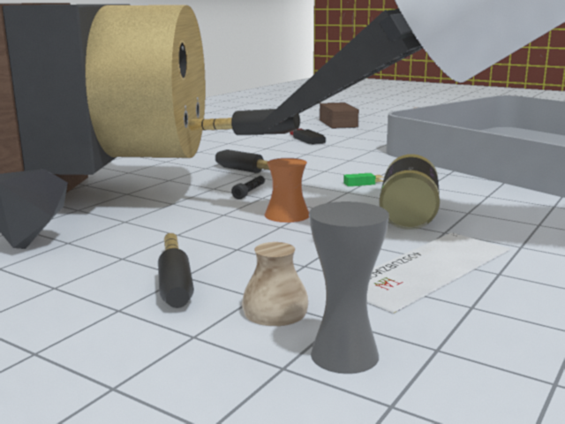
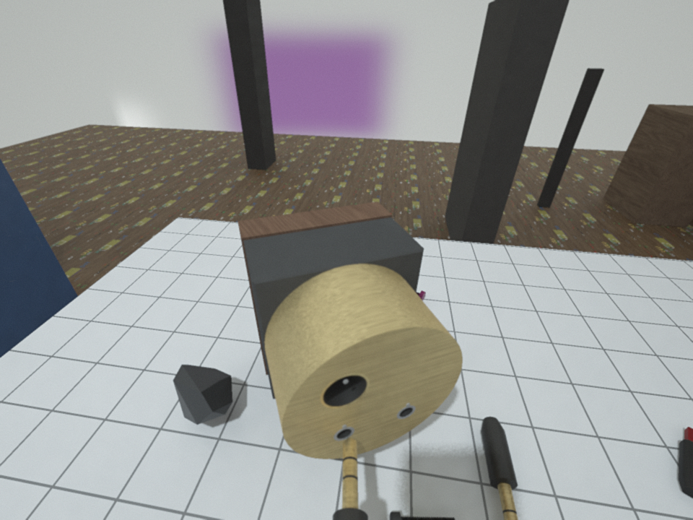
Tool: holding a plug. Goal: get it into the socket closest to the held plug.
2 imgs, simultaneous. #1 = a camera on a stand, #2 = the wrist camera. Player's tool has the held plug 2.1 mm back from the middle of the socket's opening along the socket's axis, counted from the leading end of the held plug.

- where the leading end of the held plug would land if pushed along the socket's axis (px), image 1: (187, 125)
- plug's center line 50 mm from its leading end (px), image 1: (270, 121)

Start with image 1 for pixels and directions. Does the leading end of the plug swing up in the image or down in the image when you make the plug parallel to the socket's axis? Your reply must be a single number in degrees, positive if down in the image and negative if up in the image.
-3
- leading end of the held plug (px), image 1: (190, 125)

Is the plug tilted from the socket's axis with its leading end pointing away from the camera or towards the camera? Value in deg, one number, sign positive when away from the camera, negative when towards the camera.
22

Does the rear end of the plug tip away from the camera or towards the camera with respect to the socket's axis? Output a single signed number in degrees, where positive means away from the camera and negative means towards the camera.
-22

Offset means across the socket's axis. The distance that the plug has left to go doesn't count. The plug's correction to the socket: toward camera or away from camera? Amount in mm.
Toward camera, 3 mm.
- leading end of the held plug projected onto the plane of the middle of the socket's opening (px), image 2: (348, 436)
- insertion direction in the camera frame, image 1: [-1.00, -0.02, 0.08]
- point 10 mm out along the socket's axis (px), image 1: (203, 119)
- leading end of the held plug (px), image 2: (350, 441)
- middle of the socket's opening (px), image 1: (185, 119)
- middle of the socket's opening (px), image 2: (344, 433)

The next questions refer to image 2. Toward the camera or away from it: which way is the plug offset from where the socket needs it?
Away

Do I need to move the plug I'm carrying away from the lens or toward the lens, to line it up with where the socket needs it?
I need to move it toward the lens.

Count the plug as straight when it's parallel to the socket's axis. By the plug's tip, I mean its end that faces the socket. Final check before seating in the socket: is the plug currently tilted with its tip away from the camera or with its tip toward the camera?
It is tilted with its tip 11° away from the camera.

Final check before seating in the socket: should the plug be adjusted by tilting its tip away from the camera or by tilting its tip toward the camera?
It should be adjusted by tilting its tip 11° toward the camera.
